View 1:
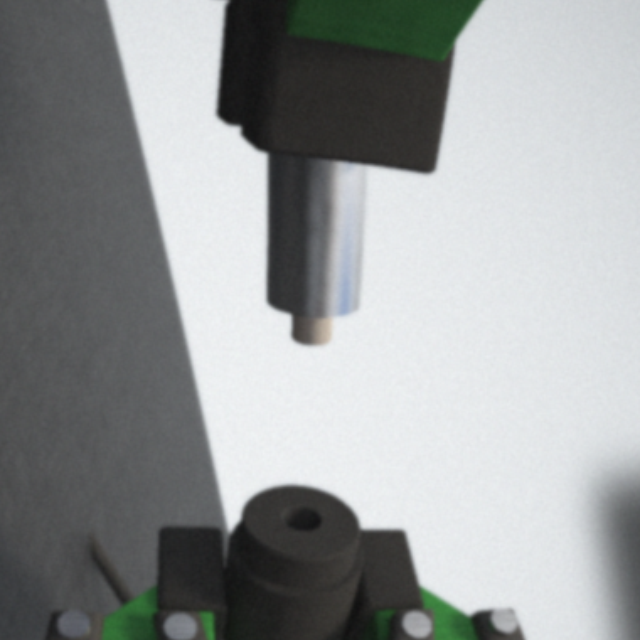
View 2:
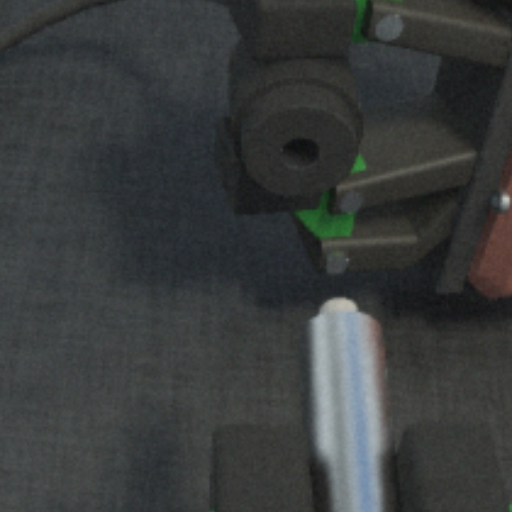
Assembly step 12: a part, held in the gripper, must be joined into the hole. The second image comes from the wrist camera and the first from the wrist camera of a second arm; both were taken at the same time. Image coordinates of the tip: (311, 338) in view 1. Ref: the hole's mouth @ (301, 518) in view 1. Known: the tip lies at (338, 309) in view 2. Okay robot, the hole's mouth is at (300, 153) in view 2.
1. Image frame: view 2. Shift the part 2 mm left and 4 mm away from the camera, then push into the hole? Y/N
No. That move goes the wrong way. Swing the part's tail end 2° right and 3° towards the camera, pivoting on its tip. Move the part 2 mm left and 4 mm towards the camera. Then guide it straight in.
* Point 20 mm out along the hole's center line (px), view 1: (321, 397)
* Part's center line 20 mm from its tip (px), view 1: (317, 171)
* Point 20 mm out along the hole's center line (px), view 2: (312, 242)
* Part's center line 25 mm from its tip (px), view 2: (350, 473)
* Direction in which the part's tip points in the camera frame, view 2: [0.04, -0.77, 0.64]
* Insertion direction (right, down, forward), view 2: [0.02, -0.73, 0.69]
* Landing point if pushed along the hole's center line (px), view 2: (318, 171)
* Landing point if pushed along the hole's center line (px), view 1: (283, 532)
